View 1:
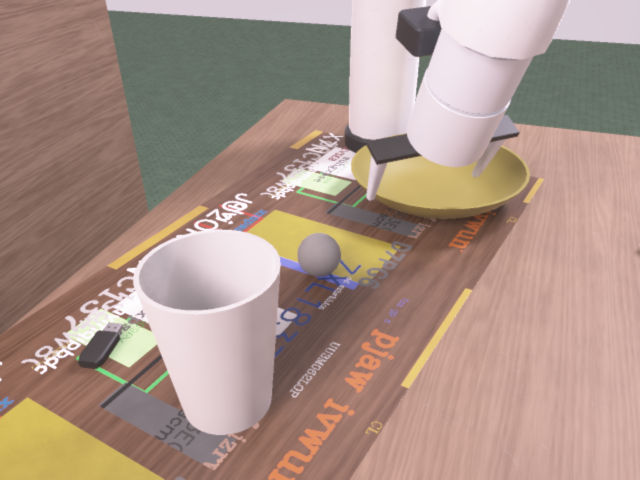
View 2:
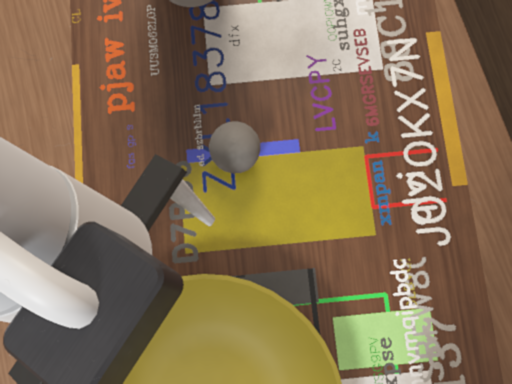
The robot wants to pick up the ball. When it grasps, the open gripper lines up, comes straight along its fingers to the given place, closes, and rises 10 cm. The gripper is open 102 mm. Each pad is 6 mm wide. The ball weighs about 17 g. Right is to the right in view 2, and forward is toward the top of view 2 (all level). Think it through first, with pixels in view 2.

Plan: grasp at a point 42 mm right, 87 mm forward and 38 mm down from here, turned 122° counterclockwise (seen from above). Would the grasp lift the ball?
Open fingertips: [164, 172] and [303, 171]
Their height above the table: 15 mm
Way in: clear.
The fingers overlap it by 9 mm from their tips.
They only catch its edge, so the first finger pushes it aside.
Answer: No.
